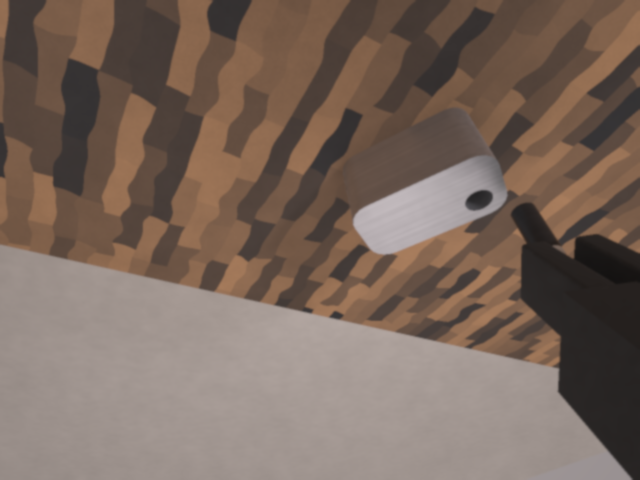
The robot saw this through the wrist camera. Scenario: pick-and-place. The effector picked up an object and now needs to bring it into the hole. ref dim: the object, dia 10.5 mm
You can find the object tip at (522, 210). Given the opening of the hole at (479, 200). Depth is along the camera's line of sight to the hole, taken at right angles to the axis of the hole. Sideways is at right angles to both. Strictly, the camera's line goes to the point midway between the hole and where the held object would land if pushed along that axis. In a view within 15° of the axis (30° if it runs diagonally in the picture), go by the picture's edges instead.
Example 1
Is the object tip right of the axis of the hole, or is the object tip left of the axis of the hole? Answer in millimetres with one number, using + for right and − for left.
13.4
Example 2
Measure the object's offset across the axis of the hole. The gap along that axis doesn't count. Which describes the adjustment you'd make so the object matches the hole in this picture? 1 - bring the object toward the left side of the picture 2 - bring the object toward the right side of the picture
1
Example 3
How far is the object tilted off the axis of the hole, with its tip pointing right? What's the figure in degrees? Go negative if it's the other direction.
0
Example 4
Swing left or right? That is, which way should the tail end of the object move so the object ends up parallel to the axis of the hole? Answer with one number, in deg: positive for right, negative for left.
0
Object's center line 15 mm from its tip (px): (537, 235)
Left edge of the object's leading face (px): (511, 216)
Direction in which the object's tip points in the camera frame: [-0.09, -0.73, 0.68]
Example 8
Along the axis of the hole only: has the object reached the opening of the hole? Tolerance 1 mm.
No
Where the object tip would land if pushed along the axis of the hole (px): (513, 195)
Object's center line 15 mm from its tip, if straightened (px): (537, 235)
